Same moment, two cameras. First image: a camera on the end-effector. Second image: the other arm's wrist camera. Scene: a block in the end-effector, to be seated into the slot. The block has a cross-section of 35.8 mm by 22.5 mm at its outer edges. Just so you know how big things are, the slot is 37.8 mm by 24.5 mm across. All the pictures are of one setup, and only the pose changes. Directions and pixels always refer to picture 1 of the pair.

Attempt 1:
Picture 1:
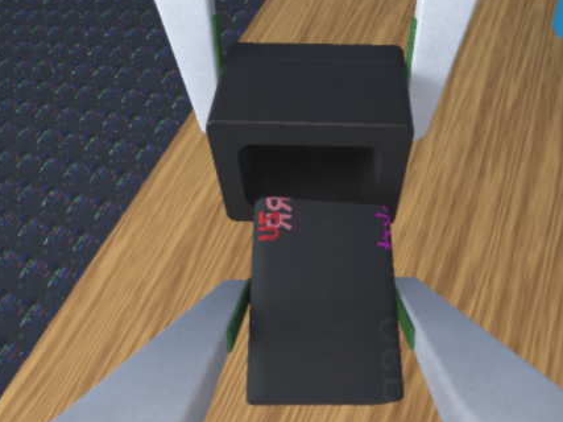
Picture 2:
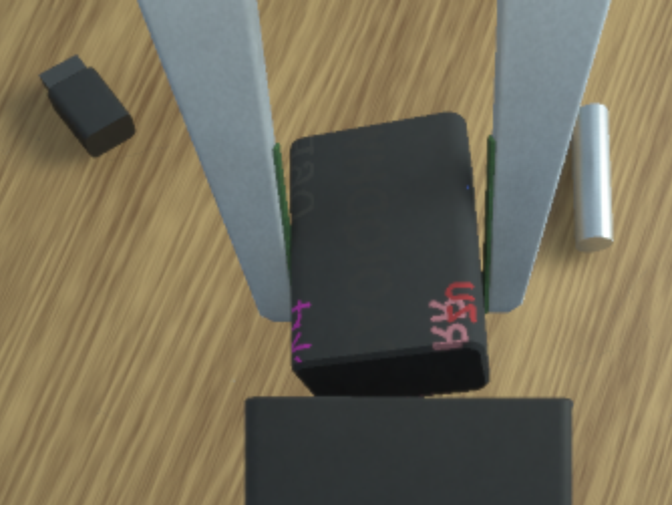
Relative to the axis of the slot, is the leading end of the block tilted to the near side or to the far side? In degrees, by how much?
Near side, 14°

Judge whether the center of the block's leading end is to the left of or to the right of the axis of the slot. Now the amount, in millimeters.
Right, 3.0 mm

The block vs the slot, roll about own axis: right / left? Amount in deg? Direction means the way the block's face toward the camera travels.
Right, 10°

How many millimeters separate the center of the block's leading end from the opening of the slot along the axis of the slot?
6.7 mm

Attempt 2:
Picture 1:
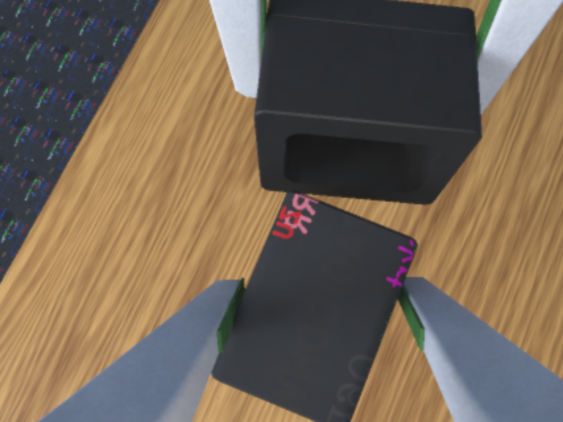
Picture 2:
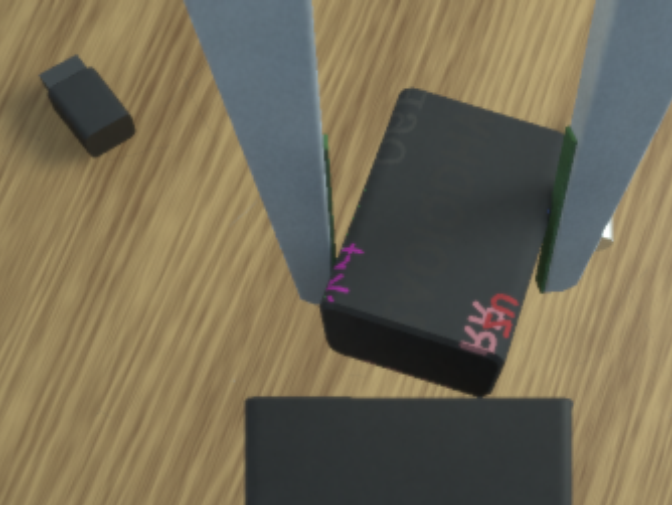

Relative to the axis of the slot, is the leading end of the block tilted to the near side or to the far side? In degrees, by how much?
Near side, 10°

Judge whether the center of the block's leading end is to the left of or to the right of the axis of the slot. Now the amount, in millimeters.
Left, 1.2 mm

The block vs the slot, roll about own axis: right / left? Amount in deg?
0°

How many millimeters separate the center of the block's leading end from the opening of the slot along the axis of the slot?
11.6 mm

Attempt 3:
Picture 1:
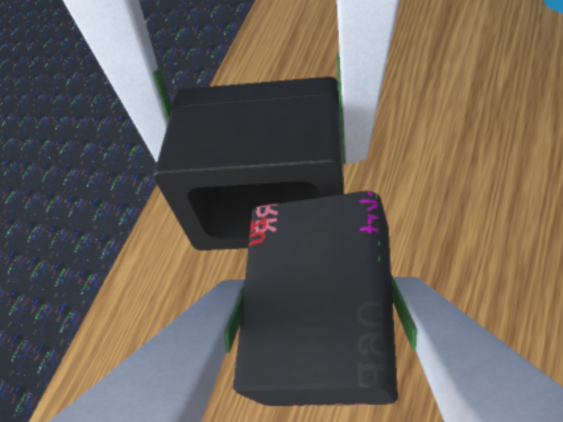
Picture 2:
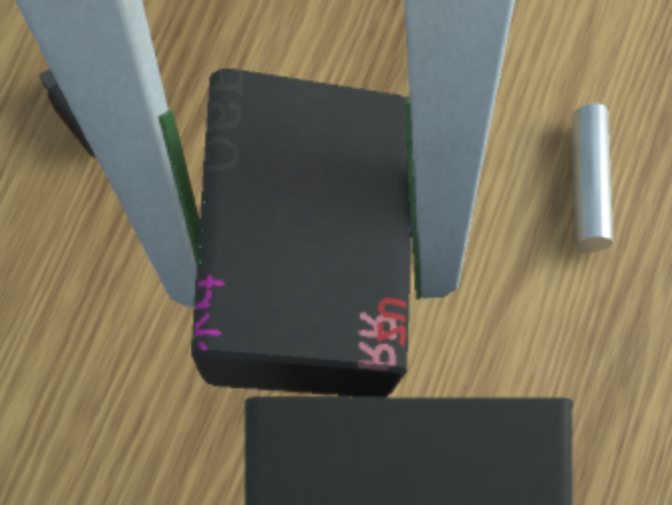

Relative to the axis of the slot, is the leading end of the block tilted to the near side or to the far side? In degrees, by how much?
Near side, 6°

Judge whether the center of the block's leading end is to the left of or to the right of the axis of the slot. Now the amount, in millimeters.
Right, 18.7 mm

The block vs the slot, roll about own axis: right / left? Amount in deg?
Left, 10°

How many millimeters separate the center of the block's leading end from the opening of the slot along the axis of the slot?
5.2 mm

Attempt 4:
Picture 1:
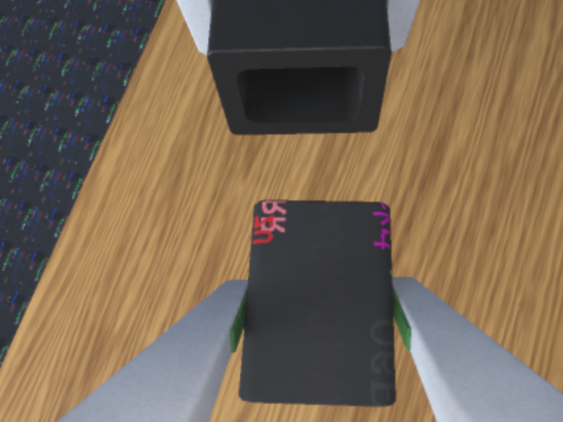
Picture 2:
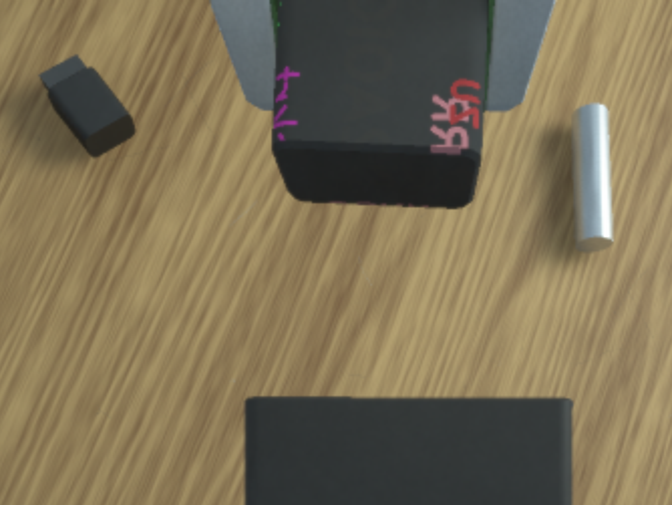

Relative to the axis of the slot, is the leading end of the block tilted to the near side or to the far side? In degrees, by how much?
Near side, 1°

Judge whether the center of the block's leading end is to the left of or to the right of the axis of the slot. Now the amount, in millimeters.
Right, 5.6 mm

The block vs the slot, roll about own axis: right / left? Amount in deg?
0°

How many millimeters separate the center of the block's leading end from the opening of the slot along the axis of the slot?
41.5 mm

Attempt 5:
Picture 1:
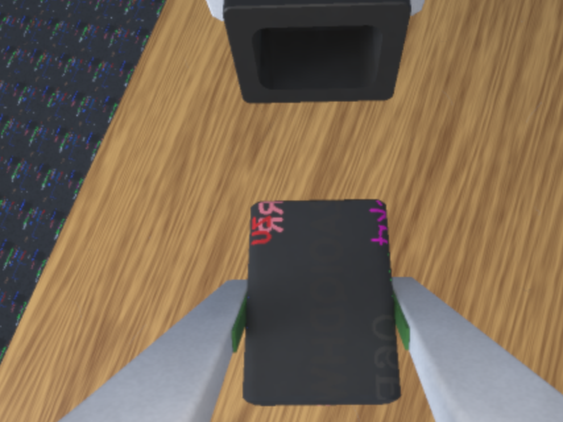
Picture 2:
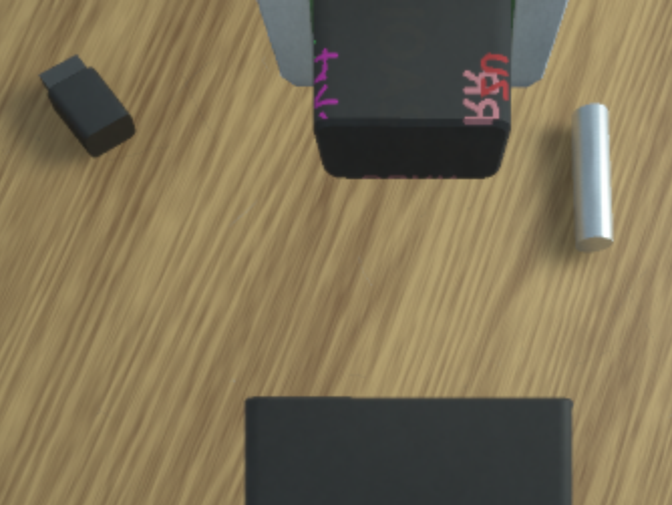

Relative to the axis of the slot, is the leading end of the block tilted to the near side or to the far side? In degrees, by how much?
0°

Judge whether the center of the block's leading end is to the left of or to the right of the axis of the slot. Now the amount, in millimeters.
Left, 0.4 mm

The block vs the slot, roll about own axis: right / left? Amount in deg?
0°

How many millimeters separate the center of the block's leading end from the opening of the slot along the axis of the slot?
49.7 mm
